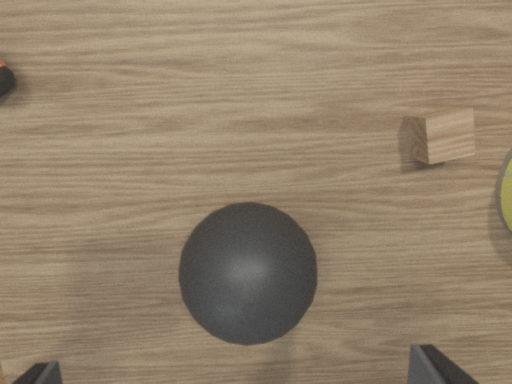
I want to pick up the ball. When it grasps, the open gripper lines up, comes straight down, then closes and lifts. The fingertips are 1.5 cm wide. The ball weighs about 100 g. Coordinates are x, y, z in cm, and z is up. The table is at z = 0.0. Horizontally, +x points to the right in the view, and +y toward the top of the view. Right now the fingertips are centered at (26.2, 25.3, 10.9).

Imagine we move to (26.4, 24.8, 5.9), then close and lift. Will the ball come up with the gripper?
No
